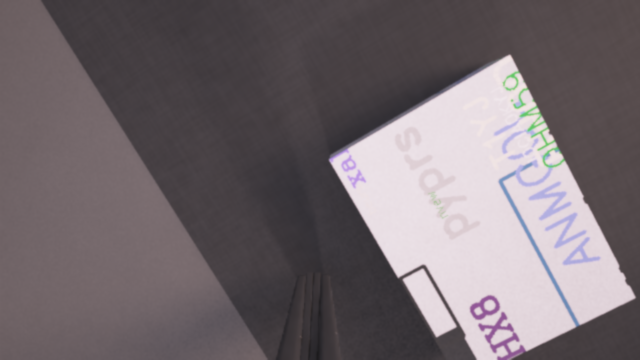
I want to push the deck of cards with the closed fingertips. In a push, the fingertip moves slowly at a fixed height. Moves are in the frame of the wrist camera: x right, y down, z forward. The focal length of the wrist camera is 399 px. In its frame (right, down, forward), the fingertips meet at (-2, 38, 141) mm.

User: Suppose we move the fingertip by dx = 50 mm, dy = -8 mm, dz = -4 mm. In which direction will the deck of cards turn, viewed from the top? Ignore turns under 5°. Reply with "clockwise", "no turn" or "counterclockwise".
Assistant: counterclockwise

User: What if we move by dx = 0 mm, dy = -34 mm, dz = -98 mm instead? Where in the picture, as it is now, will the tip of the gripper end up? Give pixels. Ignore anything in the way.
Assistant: (303, 212)
